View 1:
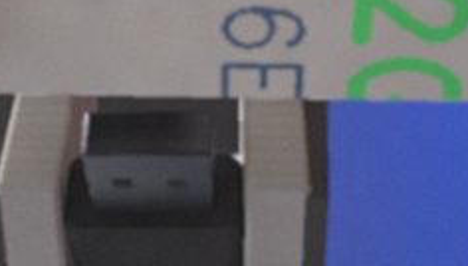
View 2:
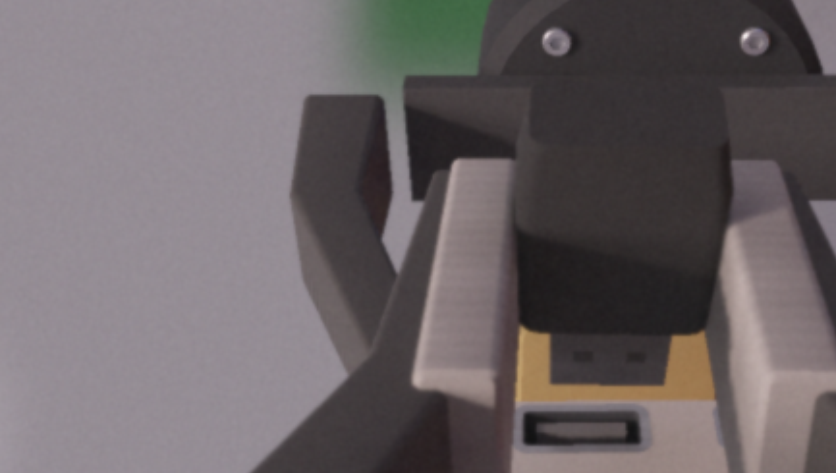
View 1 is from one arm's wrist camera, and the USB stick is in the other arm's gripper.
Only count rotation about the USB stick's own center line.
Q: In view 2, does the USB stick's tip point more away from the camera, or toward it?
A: away
